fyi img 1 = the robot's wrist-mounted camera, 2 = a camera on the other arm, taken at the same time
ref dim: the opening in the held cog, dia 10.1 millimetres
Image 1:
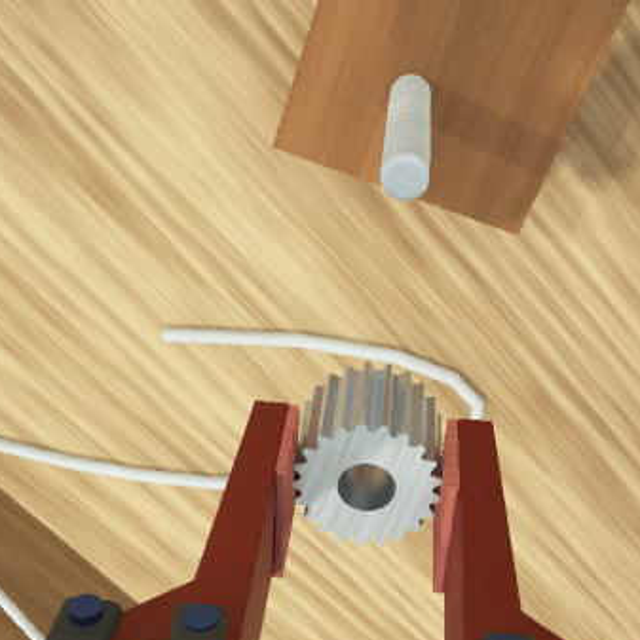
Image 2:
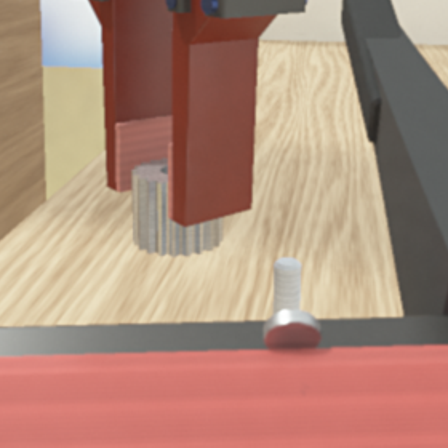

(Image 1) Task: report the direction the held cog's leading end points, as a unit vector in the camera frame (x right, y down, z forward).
[0.09, -0.56, 0.82]
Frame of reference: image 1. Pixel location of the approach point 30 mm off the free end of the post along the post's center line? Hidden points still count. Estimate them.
(399, 247)
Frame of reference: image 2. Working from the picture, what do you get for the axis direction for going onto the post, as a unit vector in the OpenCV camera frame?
[-0.01, 0.99, 0.16]
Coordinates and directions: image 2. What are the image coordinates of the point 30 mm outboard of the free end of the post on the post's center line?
(289, 171)
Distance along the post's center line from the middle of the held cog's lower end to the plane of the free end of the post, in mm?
16.9 mm
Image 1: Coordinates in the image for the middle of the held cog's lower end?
(372, 422)
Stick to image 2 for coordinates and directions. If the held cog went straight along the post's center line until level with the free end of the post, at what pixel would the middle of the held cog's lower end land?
(178, 294)
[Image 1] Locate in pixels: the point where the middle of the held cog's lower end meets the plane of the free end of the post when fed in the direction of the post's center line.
(376, 377)
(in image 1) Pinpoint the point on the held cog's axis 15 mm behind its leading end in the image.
(368, 468)
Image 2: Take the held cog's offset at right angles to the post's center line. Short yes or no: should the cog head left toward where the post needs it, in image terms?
No
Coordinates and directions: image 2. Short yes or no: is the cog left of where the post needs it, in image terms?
Yes
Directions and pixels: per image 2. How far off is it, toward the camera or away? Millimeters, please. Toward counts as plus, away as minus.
+24.1 mm
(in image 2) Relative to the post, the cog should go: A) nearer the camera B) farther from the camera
B
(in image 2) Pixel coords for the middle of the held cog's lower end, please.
(178, 239)
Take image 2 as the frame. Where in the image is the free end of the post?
(287, 261)
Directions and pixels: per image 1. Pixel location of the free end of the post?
(404, 179)
